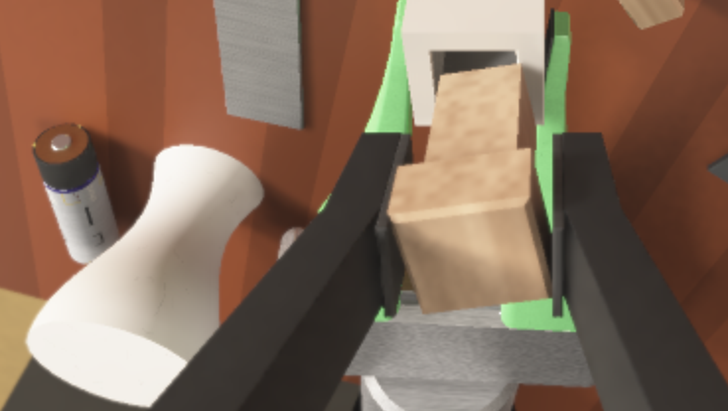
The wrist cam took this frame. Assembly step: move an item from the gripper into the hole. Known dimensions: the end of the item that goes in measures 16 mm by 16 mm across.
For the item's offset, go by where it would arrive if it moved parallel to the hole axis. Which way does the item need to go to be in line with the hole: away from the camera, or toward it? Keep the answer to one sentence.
It needs to go toward the camera.
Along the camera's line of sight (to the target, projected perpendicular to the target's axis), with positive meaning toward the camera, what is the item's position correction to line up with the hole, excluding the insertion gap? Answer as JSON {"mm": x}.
{"mm": 4}
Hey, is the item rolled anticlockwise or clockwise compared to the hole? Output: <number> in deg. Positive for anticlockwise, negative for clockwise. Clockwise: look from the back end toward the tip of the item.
10.2
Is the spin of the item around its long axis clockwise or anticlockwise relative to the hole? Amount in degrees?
anticlockwise, 10.2 degrees
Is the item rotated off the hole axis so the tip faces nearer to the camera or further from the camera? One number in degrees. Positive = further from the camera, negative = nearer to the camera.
11.3
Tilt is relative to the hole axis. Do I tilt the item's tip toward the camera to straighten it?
Yes.
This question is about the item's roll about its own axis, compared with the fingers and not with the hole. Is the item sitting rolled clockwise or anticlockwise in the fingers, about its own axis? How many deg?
anticlockwise, 10.2 degrees
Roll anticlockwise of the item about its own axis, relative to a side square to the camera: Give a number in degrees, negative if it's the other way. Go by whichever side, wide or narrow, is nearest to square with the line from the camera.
16.8
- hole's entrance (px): (475, 81)
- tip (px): (489, 102)
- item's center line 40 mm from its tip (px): (474, 253)
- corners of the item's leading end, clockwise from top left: (440, 75), (521, 63), (536, 128), (459, 139)
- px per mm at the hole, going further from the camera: 3.5
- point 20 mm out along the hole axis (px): (469, 162)
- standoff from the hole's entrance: 2 mm
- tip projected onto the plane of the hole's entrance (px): (489, 94)
